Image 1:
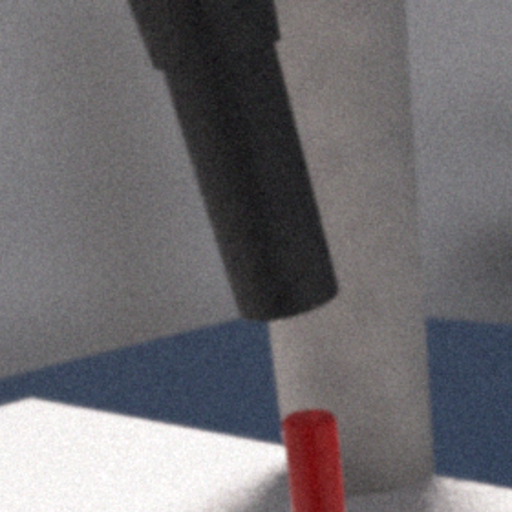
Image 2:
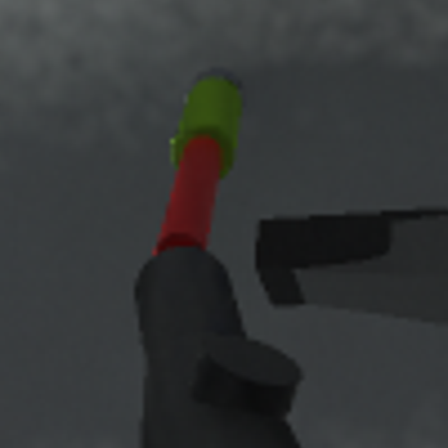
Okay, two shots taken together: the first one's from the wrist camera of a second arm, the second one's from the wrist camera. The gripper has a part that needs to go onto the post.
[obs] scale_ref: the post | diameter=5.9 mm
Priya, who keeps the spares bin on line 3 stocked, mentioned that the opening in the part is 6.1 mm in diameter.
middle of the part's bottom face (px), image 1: [289, 303]
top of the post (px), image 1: [308, 415]
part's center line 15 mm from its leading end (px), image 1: [246, 152]
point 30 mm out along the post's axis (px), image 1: [276, 113]
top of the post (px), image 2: [179, 258]
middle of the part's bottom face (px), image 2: [182, 290]
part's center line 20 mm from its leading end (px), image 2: [200, 370]
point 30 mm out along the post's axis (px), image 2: [161, 335]
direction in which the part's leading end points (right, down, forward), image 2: [-0.14, -0.34, 0.93]
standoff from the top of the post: 12.0 mm
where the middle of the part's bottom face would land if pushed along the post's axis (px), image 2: [188, 262]
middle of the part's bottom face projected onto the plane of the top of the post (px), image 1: [302, 418]
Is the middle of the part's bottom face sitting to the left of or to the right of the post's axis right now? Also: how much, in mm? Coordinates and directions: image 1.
left, 0.7 mm
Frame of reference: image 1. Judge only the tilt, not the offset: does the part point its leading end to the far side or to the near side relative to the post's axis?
far side
